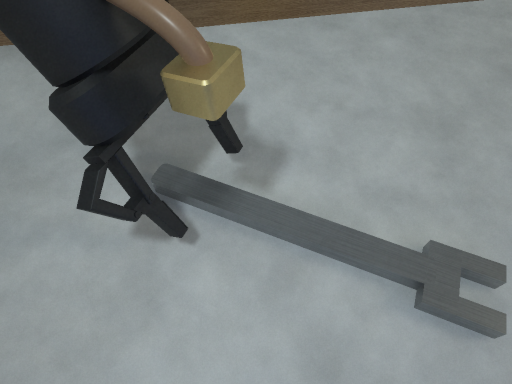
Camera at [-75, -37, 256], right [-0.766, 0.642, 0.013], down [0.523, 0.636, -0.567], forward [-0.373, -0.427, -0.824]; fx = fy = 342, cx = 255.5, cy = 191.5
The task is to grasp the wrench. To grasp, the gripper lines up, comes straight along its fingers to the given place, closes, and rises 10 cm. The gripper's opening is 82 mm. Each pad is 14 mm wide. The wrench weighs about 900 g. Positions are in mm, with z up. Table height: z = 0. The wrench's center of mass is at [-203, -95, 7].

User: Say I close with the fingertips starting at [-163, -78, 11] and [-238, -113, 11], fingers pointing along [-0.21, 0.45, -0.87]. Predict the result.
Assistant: It's held firmly, and lifts cleanly.
